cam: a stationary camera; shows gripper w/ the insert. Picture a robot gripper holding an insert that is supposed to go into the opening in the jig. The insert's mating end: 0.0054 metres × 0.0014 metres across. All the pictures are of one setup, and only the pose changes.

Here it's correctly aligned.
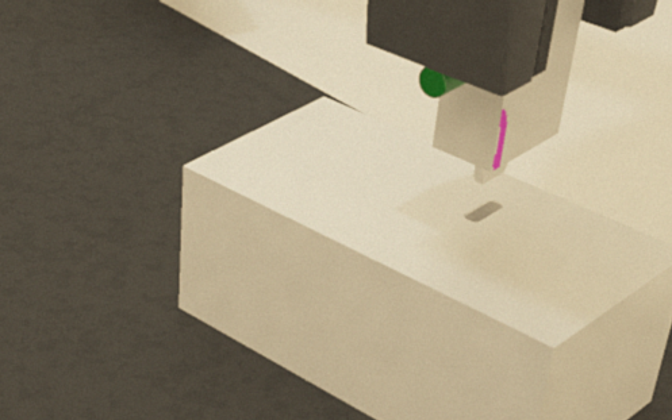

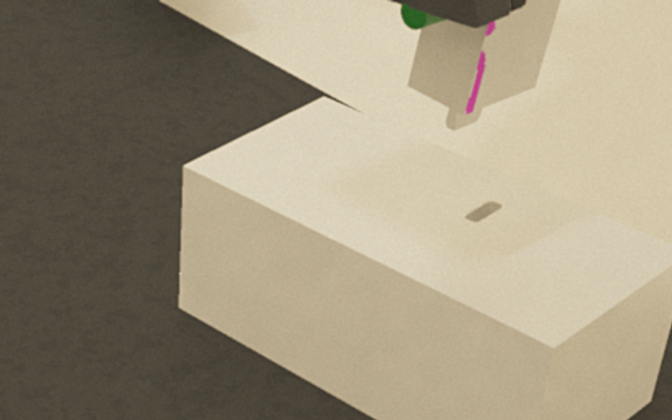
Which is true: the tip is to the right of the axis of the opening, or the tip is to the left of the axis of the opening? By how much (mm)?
4.2 mm left

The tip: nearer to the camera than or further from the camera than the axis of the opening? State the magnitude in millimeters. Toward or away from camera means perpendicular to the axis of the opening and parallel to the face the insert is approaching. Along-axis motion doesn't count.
0.1 mm further

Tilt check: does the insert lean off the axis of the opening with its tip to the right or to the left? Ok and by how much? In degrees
5.7 deg left
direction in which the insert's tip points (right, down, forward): [-0.08, 0.78, 0.62]

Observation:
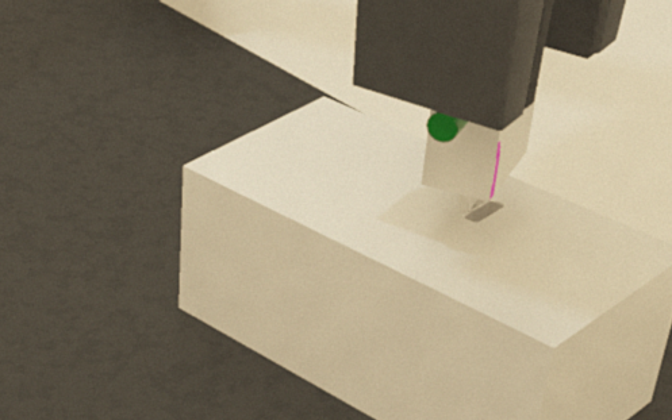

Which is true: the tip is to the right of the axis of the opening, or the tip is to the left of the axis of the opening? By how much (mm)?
1.9 mm left

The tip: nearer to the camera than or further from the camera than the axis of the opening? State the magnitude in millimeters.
1.2 mm further

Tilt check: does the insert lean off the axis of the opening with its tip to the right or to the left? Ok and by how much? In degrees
0.6 deg right
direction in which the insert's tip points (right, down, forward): [0.03, 0.78, 0.62]
